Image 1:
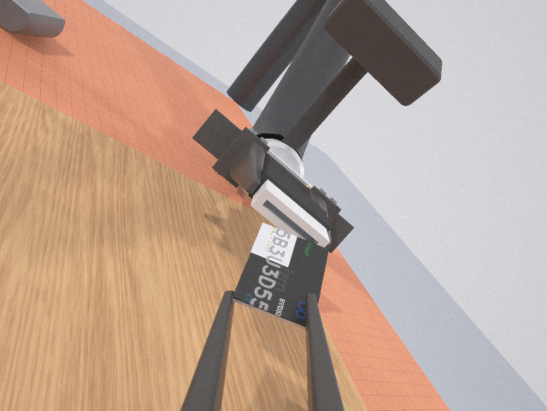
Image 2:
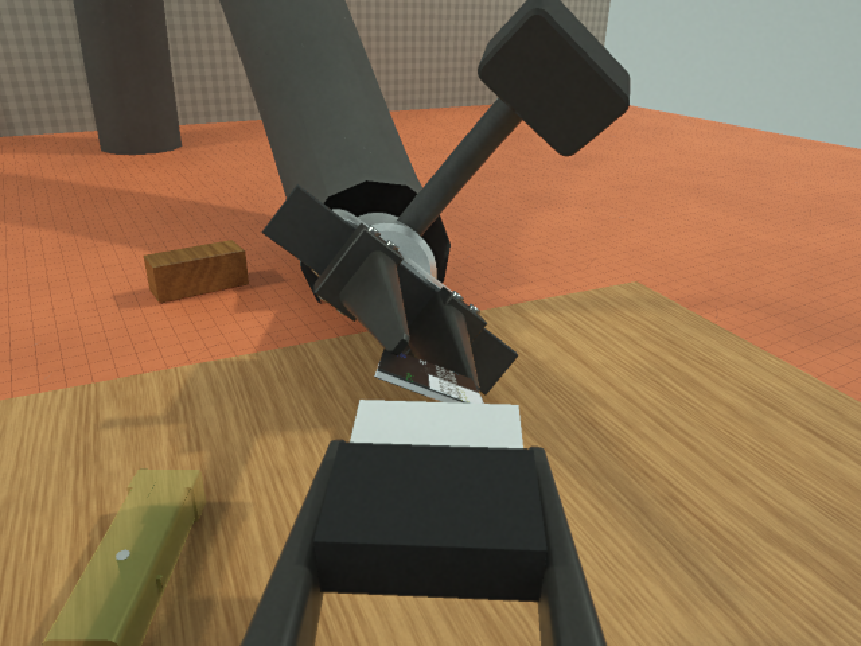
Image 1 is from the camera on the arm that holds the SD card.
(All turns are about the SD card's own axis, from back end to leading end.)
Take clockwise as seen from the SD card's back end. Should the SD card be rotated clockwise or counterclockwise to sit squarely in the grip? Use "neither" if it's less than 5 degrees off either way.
Counterclockwise
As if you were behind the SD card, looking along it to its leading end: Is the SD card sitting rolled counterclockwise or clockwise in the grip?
Clockwise
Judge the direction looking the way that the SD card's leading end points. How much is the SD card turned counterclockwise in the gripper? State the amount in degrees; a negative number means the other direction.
-17
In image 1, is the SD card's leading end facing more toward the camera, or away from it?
Away
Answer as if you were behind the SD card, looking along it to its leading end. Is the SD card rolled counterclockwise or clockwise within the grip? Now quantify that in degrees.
17 degrees clockwise
